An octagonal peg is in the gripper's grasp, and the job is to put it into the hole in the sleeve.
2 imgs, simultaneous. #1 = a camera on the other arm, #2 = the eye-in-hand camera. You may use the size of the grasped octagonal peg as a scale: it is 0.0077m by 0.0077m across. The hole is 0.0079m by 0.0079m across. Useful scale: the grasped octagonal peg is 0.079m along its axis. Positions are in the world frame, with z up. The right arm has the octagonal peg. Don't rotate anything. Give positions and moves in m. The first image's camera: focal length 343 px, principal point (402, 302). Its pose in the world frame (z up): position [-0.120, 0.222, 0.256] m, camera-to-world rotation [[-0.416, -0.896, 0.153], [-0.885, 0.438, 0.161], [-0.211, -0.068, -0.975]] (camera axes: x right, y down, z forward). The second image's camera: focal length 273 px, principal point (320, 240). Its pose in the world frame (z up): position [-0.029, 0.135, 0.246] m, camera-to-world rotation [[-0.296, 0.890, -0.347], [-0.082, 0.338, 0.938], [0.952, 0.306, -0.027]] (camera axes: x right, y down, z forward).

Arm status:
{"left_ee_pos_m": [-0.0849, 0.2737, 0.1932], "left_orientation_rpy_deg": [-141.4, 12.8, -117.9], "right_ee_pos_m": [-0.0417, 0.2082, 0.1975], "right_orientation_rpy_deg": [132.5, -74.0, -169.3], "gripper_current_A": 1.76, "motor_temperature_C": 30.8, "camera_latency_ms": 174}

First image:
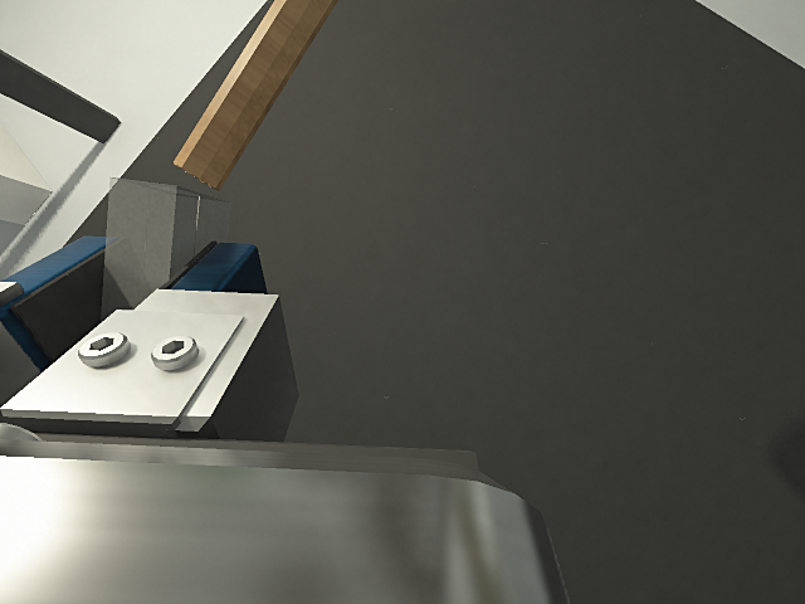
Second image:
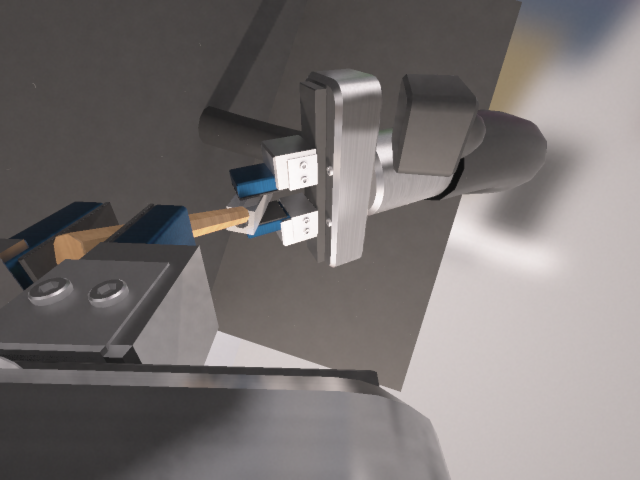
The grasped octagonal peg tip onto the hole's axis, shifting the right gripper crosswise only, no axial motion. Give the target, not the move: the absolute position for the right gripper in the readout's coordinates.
[-0.0384, 0.2126, 0.1966]
